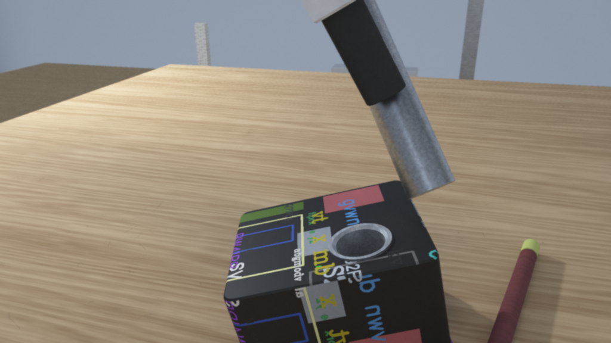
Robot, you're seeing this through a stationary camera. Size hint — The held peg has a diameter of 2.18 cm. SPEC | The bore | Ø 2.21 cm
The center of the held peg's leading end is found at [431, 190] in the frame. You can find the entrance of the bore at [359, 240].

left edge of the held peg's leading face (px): [408, 199]
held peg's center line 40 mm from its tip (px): [396, 108]
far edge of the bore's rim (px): [359, 227]
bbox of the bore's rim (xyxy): [335, 226, 384, 255]
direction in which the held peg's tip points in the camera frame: [0.36, 0.92, -0.17]
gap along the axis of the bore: 13.0 mm
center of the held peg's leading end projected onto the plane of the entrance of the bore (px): [435, 215]
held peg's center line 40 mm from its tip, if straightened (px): [419, 103]
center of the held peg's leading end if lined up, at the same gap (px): [354, 214]
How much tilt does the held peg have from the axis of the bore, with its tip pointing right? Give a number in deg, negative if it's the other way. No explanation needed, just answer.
12.6
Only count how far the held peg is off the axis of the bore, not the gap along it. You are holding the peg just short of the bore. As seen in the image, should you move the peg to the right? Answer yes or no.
No
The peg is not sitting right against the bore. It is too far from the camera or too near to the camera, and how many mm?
Too far from the camera, by 11.2 mm.
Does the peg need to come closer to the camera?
Yes.
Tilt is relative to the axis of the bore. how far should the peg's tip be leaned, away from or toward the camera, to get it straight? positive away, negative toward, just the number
+31.3°
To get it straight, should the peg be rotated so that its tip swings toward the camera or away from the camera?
Away from the camera
